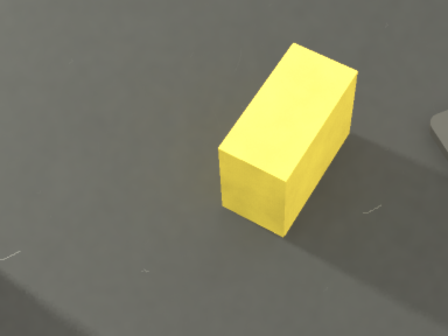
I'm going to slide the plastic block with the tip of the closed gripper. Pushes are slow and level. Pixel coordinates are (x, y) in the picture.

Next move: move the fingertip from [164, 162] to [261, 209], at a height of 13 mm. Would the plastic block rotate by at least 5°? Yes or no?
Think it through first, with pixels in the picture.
In the picture, it goes mostly right.
The center of mass is at [288, 140]. Projected to the push's height, it's at [287, 157].
The push's line passes below the center of mass.
Pushing right, below the center of mass, turns it counterclockwise.
Answer: Yes
